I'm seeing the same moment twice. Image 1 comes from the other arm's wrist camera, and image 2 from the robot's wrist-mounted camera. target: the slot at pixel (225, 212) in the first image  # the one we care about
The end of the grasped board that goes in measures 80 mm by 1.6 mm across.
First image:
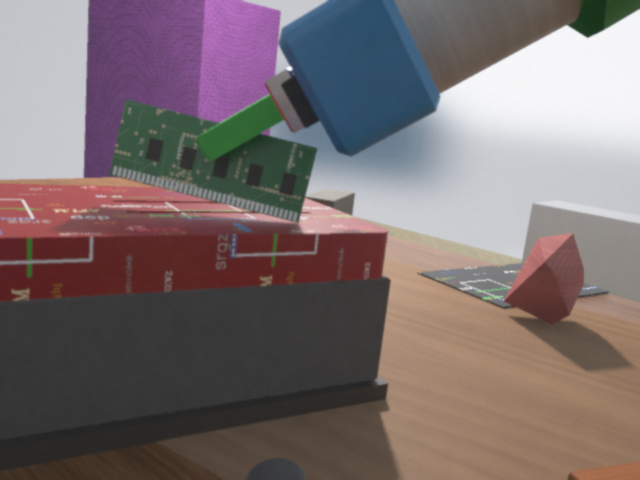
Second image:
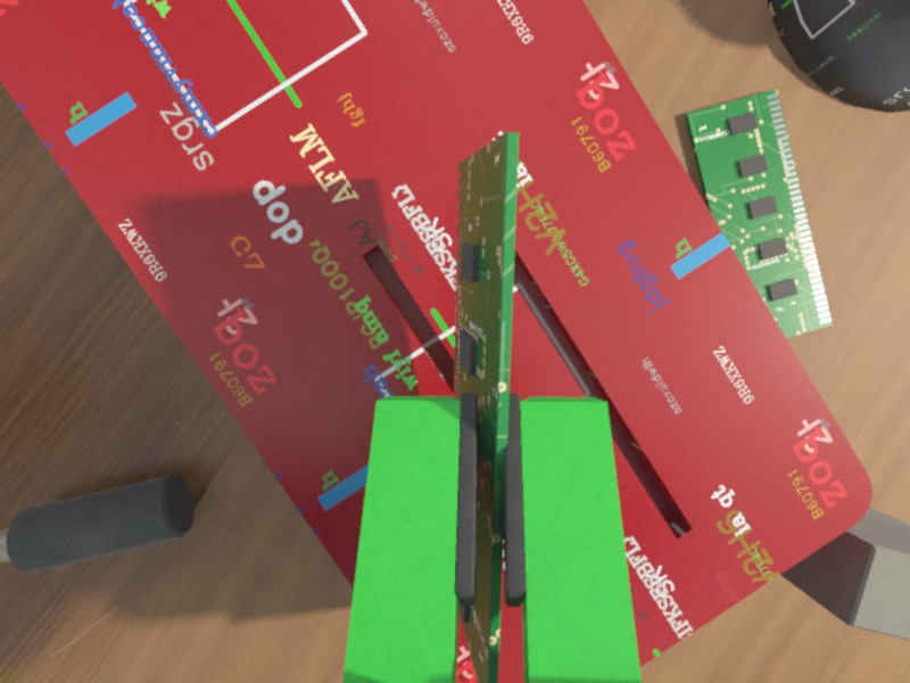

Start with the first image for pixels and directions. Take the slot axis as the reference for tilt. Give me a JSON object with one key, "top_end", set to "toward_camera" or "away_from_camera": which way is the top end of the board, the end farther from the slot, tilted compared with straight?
{"top_end": "away_from_camera"}
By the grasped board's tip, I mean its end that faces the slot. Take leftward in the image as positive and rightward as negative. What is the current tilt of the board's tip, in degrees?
9°
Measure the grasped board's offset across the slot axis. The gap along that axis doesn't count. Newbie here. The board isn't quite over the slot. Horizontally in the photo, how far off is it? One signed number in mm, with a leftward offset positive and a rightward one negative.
+9 mm
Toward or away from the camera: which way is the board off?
Toward the camera
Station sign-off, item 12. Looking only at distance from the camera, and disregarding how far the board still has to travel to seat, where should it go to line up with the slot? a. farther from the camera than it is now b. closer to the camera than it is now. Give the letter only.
a
